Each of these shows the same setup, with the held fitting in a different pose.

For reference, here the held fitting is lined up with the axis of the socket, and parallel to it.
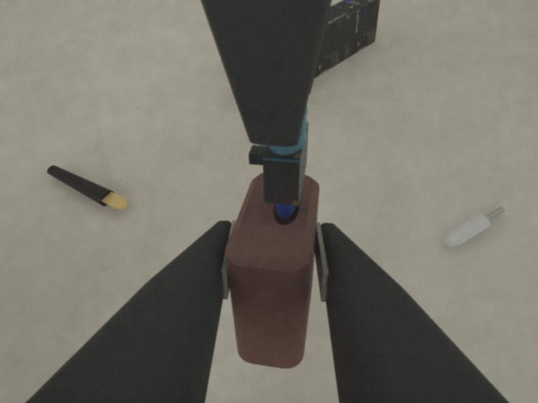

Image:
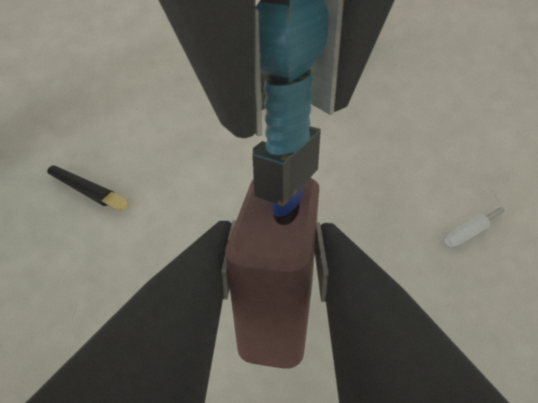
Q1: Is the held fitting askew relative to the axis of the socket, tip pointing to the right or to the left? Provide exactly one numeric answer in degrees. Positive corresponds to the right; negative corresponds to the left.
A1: 0

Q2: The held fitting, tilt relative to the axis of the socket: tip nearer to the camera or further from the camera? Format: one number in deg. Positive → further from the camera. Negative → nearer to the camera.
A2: 0

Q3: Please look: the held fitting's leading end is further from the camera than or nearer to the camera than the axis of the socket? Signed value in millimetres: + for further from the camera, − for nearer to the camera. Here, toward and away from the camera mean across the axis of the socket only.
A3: 2

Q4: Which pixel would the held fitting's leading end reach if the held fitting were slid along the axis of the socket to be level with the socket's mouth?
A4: (287, 204)

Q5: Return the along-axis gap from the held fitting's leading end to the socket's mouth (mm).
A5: 0

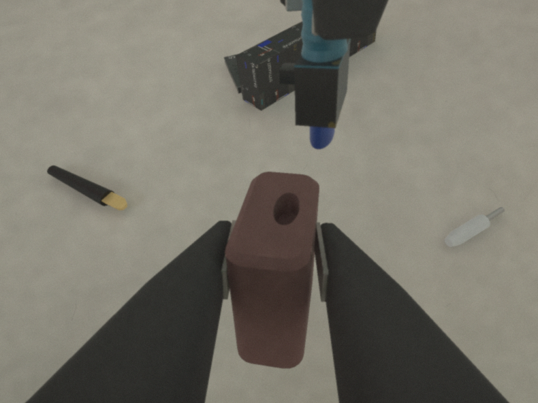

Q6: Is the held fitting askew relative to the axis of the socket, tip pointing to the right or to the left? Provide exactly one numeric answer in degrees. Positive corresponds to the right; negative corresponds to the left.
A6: 2

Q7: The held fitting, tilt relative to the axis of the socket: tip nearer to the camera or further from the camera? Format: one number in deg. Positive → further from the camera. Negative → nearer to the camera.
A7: 0

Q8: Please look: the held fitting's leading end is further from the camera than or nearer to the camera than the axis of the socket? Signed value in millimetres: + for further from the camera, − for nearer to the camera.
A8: -1

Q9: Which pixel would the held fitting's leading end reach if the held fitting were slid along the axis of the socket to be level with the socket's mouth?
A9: (316, 210)

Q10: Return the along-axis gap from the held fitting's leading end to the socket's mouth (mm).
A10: 24

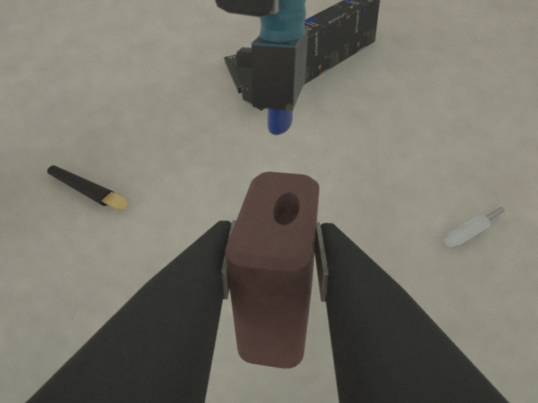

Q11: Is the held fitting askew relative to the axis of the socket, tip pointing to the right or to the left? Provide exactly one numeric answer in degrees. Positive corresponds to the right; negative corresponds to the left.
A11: -1

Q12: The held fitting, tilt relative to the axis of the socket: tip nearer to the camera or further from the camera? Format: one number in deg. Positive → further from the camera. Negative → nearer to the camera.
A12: -3

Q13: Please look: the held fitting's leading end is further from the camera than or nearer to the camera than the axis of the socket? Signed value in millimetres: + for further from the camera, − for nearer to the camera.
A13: 0

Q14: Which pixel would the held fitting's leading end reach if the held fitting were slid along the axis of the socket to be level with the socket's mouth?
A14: (280, 208)

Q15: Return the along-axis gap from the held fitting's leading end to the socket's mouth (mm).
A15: 27

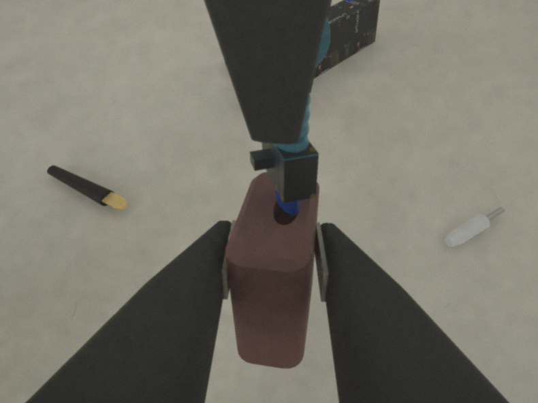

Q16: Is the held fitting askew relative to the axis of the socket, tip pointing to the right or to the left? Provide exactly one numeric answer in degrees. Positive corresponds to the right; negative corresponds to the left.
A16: 0

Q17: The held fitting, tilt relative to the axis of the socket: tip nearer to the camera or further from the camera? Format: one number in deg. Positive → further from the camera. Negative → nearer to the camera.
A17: 0

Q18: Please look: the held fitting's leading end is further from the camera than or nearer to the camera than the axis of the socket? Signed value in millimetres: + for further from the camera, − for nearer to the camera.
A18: 2

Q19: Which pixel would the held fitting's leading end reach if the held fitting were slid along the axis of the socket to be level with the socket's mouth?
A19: (287, 204)

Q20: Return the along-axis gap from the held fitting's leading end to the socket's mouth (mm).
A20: 1

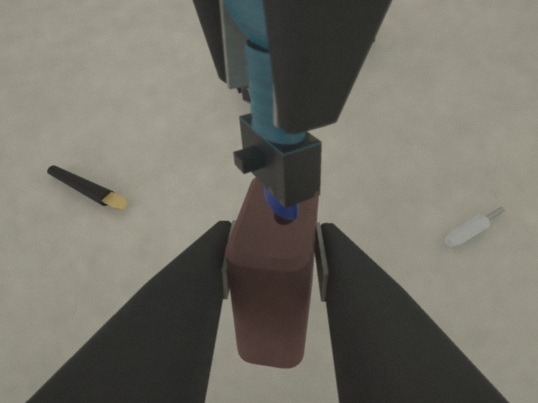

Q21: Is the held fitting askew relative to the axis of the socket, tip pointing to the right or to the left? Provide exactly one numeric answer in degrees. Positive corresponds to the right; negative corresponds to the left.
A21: 2

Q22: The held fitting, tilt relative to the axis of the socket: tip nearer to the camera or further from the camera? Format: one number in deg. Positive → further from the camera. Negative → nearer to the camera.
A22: 0

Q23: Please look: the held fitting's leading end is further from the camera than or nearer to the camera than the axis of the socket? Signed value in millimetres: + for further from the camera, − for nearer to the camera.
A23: -13

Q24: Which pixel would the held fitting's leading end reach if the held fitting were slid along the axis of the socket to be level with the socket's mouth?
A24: (281, 238)

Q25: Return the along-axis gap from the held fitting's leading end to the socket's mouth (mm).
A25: 11

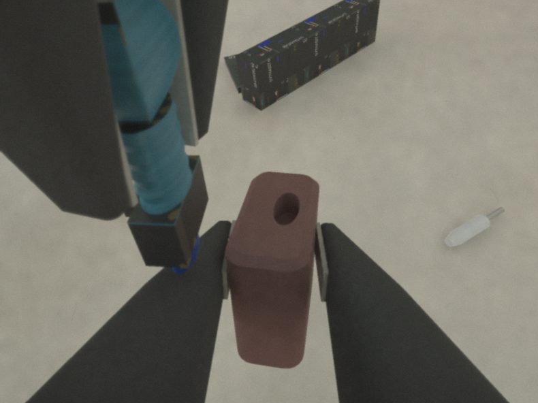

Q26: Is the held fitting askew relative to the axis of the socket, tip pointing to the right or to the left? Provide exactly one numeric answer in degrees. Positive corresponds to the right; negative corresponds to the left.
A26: 2

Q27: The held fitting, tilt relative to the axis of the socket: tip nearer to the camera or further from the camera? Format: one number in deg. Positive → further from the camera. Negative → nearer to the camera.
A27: 6

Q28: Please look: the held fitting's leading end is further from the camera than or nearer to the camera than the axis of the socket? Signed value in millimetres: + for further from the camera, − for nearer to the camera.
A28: -19

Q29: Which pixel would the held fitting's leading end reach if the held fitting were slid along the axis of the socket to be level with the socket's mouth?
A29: (189, 265)

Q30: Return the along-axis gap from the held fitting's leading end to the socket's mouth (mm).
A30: 5

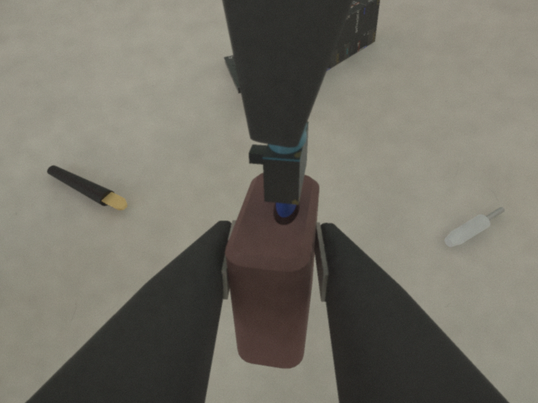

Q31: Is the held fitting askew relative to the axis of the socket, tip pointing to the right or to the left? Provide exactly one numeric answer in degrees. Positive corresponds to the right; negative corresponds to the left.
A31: 0

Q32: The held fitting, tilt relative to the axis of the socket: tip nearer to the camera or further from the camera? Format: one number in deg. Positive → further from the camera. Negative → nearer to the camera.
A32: 0

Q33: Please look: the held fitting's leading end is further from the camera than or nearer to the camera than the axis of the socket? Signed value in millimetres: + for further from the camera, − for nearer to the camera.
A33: 0

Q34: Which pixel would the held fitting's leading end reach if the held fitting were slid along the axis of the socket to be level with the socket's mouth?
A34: (286, 207)

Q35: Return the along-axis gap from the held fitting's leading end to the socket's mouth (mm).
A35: 2
